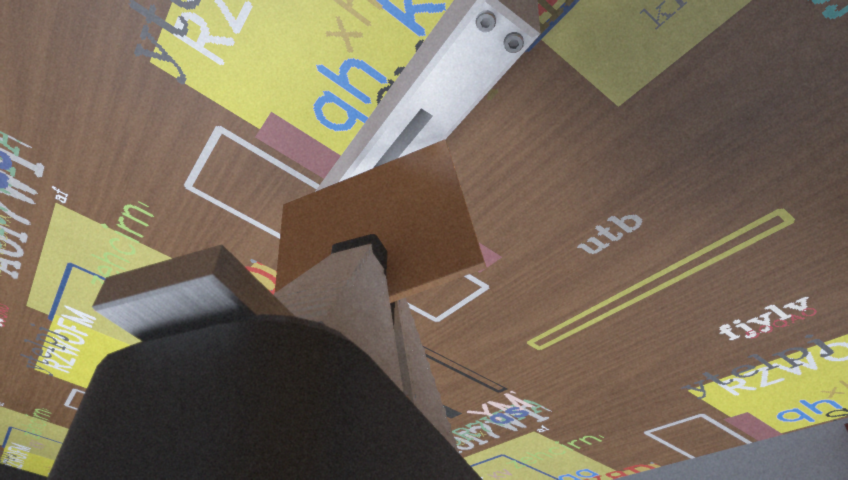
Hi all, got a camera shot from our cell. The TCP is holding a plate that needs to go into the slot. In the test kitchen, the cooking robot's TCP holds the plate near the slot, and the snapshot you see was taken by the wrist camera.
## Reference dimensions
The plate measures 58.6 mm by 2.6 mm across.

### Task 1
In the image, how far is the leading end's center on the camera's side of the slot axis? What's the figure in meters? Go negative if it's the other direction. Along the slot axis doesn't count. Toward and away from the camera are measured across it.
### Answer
0.006
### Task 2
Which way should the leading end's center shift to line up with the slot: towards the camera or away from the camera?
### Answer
away
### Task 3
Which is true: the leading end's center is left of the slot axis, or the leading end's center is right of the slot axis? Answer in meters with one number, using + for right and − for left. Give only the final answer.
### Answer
-0.005
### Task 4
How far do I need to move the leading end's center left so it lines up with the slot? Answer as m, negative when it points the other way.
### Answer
-0.005
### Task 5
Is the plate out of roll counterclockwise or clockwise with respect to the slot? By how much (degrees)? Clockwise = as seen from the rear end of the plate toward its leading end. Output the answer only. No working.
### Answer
clockwise, 35 degrees
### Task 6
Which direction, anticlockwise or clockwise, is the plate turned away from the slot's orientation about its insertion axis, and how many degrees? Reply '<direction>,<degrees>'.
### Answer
clockwise,35
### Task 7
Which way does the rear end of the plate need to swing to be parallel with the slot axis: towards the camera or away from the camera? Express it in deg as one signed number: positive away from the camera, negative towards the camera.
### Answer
8
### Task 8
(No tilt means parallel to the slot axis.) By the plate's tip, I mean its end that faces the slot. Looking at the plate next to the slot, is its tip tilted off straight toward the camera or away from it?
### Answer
Its tip is tilted off away from the camera.
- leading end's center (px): [363, 175]
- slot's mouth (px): [379, 170]
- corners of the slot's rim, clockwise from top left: [421, 107], [433, 115], [345, 220], [335, 214]
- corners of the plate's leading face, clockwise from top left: [283, 204], [444, 138], [447, 144], [287, 209]
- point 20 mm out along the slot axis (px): [368, 208]
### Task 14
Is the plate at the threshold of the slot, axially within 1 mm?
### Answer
no
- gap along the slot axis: 0.011 m
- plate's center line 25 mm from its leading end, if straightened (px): [347, 228]
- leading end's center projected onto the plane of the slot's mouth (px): [370, 154]
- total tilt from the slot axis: 15 degrees
